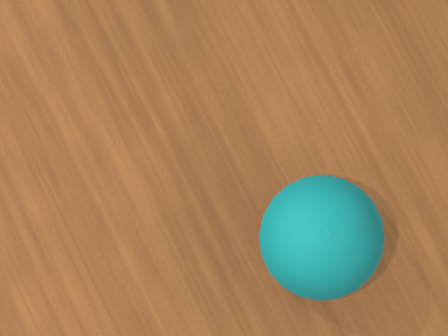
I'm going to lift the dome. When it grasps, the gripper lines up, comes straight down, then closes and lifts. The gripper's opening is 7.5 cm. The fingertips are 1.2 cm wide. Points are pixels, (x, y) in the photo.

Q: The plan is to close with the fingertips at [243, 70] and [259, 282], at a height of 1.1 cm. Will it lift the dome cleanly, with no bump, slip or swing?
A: No.
